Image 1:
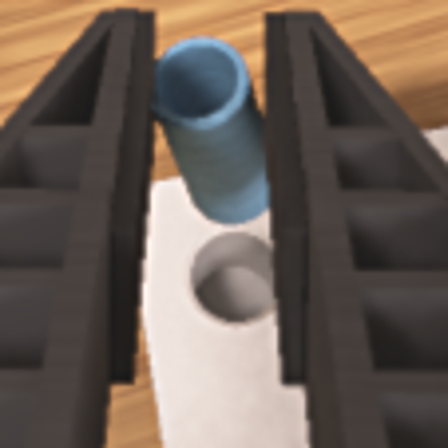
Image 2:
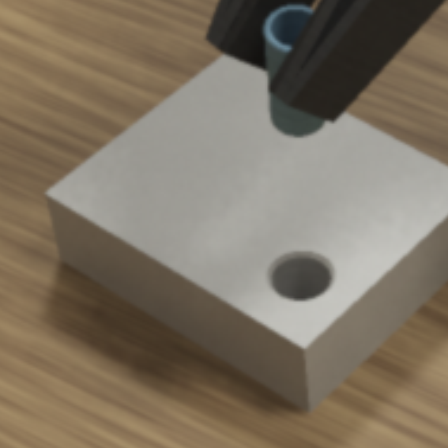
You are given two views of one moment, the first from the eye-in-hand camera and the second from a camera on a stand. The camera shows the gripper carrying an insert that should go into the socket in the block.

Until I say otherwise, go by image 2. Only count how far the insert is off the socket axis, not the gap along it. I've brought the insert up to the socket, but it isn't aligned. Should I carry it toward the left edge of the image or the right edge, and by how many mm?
The left edge, 2 mm
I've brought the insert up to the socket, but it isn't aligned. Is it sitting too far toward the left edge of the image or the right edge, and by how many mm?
The right edge, 2 mm
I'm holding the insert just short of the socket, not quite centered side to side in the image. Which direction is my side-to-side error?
Rightward.
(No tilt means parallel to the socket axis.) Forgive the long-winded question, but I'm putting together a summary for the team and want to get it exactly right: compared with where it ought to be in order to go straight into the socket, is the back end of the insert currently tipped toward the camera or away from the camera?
Toward
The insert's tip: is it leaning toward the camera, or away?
away
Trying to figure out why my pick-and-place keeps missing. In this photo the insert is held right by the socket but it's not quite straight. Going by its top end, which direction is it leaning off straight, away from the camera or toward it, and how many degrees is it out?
Toward the camera, 11°
